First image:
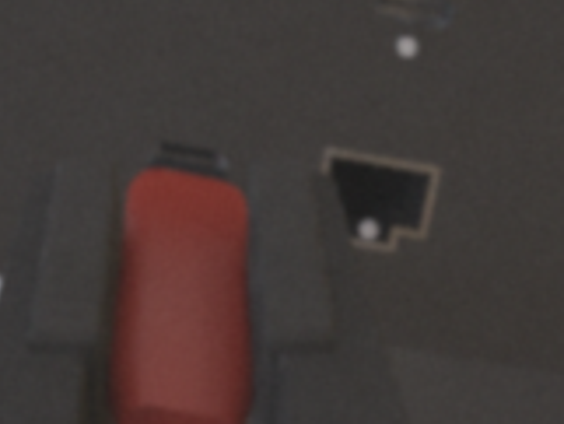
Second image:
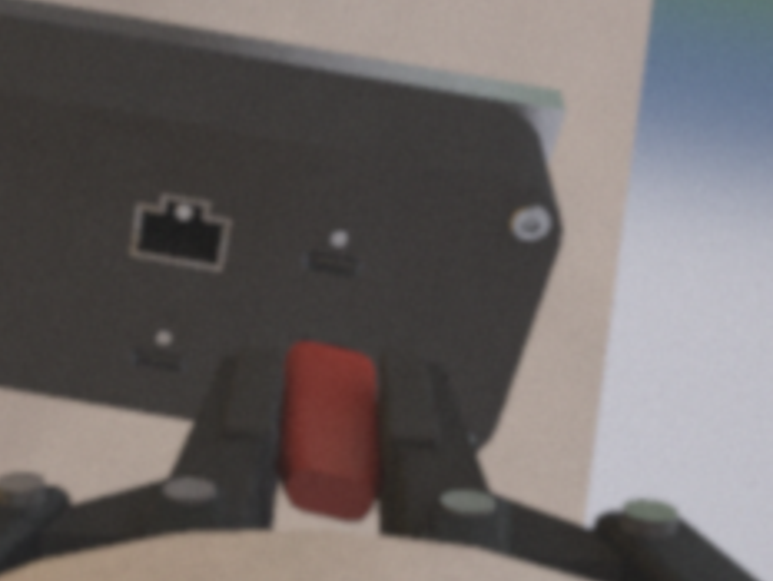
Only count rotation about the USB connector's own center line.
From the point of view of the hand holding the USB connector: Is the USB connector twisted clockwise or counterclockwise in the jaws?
clockwise
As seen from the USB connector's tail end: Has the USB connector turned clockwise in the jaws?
yes
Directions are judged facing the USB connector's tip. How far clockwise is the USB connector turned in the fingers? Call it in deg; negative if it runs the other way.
-13
